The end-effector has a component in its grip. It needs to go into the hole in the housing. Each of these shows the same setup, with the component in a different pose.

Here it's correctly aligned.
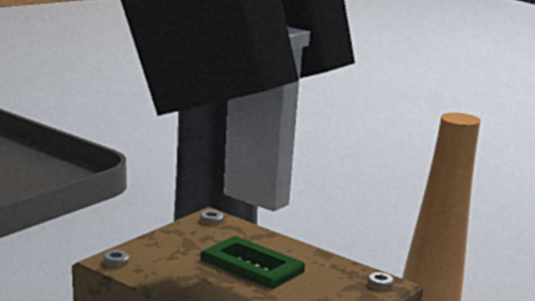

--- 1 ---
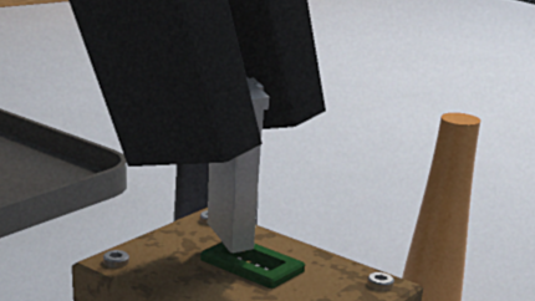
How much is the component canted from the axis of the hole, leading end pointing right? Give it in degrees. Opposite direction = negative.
-0.2
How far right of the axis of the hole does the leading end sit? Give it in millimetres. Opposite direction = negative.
-4
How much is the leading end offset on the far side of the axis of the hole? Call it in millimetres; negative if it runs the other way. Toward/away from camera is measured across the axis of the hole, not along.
4
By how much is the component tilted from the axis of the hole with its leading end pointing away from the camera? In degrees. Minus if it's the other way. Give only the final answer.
7.3
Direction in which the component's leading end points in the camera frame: [-0.04, 0.78, 0.62]

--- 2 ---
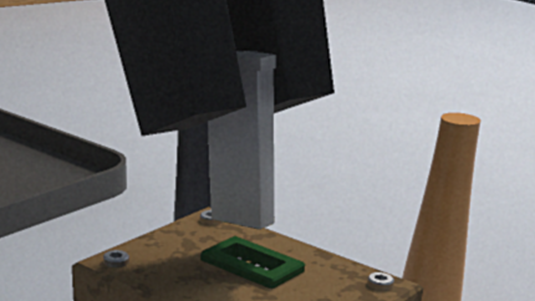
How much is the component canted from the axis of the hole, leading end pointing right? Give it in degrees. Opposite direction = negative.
4.4
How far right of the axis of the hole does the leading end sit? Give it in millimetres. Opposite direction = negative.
-2
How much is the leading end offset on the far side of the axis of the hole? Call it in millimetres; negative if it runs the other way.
3
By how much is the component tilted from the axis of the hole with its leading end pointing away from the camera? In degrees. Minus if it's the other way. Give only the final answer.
-6.3
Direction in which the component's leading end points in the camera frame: [0.03, 0.91, 0.42]

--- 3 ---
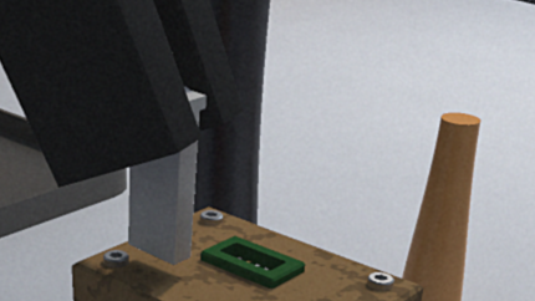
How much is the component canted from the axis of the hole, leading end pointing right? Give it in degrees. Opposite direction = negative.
-1.8
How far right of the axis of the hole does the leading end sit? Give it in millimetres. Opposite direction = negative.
-16
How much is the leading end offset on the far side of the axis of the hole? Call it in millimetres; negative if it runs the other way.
-2
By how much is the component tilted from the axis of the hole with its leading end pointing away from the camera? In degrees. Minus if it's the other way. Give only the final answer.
1.3
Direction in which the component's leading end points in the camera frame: [-0.08, 0.84, 0.54]

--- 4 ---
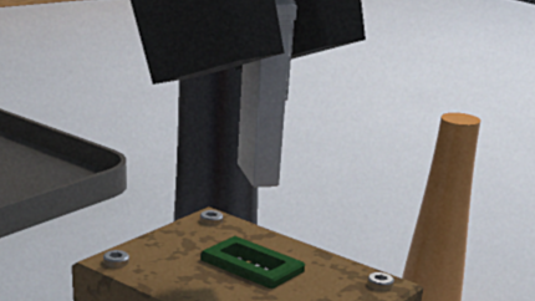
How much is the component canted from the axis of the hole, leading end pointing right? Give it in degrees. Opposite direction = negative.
0.0
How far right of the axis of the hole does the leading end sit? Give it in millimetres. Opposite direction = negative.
0
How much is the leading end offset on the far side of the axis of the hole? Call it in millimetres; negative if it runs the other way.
0
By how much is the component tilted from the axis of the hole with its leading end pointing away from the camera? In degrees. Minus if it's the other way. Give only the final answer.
0.0
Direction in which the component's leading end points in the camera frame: [-0.04, 0.85, 0.52]

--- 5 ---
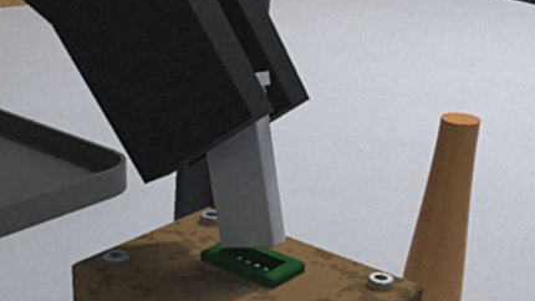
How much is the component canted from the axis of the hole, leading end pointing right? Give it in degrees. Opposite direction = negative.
11.9
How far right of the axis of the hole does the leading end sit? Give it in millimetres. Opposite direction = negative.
0
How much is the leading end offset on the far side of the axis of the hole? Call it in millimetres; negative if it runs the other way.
0
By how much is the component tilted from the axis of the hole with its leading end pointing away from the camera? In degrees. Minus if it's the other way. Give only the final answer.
-12.8
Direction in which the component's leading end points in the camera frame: [0.15, 0.94, 0.30]

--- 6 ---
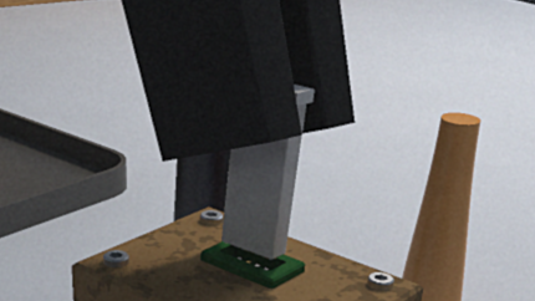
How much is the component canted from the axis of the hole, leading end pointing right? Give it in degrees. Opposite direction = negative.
-3.2
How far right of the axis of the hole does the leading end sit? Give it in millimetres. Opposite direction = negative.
0
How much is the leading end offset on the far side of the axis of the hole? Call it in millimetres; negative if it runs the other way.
0
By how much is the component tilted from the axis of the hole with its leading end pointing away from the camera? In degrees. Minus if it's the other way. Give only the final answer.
-3.9
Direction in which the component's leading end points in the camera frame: [-0.10, 0.88, 0.46]

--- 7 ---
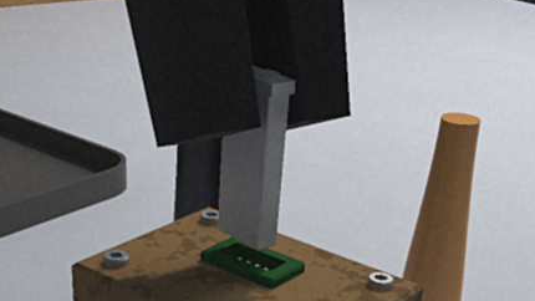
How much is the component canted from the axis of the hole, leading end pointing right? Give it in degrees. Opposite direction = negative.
-0.6
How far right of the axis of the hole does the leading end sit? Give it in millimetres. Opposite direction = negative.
-1
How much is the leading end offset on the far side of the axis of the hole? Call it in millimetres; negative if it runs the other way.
1
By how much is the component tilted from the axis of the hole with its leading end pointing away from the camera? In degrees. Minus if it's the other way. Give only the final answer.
-0.8
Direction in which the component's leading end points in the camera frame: [-0.05, 0.86, 0.51]
